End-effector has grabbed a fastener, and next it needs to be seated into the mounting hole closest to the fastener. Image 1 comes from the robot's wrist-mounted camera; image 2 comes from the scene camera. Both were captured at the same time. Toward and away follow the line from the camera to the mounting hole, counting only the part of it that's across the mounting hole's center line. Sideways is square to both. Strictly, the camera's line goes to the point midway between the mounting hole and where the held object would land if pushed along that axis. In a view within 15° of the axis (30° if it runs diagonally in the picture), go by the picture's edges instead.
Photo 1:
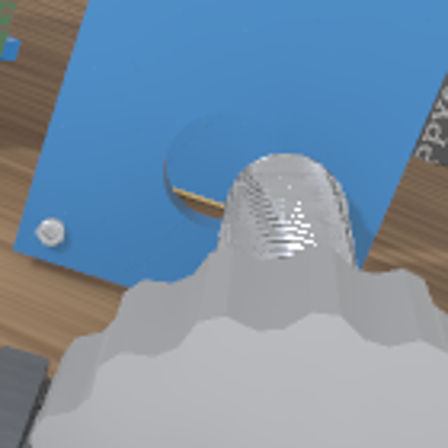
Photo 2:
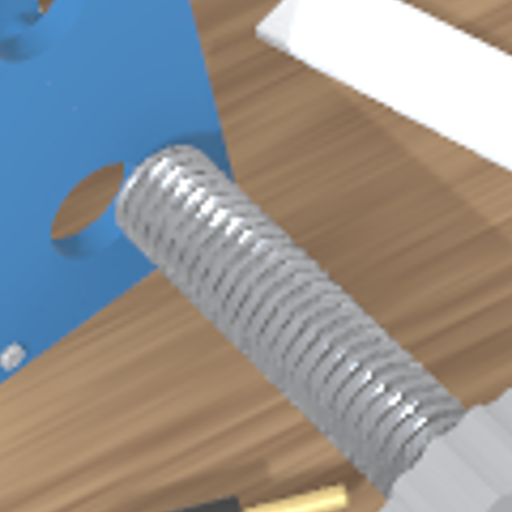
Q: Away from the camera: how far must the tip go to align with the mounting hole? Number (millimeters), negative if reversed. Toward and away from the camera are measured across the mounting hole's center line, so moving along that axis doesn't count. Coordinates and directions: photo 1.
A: -5.4
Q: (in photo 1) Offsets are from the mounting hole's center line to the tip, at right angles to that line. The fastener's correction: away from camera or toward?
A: Toward the camera.
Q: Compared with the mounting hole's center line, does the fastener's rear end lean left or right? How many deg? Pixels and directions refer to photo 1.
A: left, 1°
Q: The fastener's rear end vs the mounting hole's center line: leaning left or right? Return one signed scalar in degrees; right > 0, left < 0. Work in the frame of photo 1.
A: -1
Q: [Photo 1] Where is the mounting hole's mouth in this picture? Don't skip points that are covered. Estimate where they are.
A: (225, 172)
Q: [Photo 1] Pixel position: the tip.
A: (285, 209)
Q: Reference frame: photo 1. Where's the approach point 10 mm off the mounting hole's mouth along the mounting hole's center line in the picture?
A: (223, 190)
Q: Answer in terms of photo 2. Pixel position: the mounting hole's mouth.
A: (98, 211)
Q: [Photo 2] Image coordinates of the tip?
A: (159, 188)
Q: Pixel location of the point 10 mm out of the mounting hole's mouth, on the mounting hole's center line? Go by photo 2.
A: (133, 244)
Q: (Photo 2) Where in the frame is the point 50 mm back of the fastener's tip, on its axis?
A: (333, 361)
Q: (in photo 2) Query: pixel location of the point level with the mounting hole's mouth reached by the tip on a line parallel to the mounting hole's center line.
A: (150, 181)
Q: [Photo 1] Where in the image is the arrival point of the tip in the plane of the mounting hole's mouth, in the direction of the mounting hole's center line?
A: (285, 204)
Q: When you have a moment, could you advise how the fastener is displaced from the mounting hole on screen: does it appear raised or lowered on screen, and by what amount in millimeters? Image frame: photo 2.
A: Raised, 10.0 mm
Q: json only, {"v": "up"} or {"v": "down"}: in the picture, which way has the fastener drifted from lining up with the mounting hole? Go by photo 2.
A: {"v": "up"}
